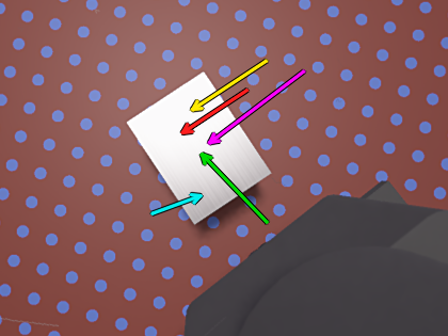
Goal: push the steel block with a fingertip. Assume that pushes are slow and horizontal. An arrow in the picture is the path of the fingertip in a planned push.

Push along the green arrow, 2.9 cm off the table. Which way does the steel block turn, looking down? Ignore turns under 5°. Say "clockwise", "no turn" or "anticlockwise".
no turn
